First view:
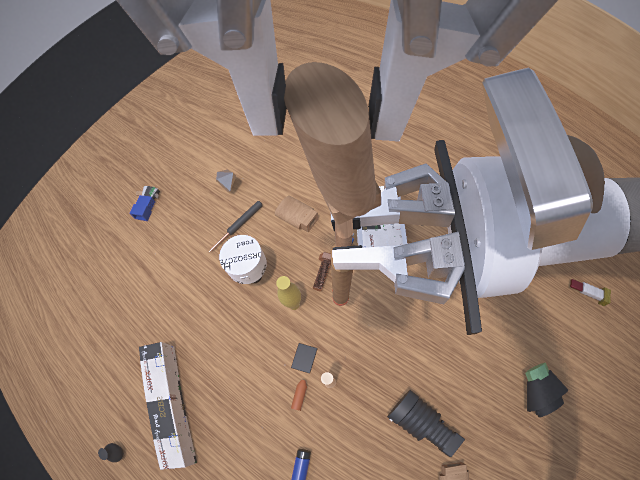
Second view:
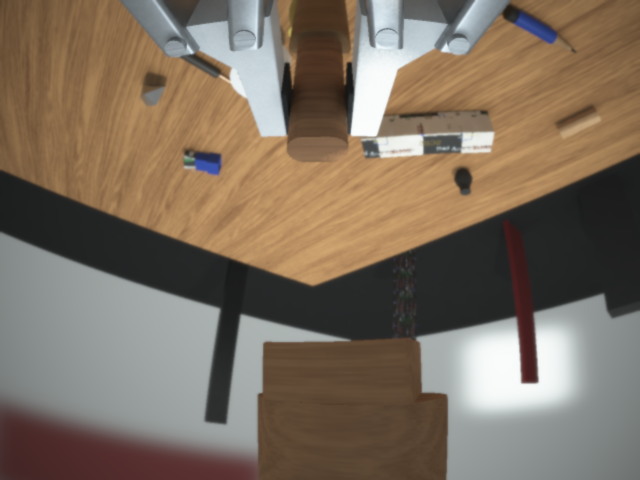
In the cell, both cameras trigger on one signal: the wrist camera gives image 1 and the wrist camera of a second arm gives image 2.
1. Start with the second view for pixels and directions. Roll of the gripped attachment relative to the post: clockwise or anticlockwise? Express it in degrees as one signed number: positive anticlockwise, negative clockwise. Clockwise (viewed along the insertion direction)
20.5
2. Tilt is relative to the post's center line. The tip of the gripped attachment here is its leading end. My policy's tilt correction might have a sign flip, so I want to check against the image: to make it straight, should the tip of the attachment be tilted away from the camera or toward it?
The tip should be tilted away from the camera.
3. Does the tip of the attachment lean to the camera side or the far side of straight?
It leans to the camera side, by 8.3°.
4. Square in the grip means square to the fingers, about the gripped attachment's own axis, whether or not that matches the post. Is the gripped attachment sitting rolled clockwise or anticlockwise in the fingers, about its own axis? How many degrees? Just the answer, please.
25.2° anticlockwise
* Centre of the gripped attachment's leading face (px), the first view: (346, 189)
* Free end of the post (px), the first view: (344, 225)
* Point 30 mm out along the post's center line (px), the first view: (345, 196)
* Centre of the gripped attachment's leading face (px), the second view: (347, 343)
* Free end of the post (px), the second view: (317, 149)
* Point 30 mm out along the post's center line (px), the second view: (315, 263)
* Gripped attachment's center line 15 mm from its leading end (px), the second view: (347, 424)
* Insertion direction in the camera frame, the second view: [0.00, -0.89, 0.46]
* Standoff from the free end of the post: 45.7 mm
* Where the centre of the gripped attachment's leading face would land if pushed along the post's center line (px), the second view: (341, 150)
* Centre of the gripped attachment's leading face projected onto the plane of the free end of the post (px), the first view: (344, 235)
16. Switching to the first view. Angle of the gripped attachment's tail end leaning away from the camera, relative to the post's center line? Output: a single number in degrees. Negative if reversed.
-1.0
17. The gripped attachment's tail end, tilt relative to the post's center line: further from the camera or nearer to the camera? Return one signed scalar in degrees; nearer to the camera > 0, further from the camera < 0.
1.0
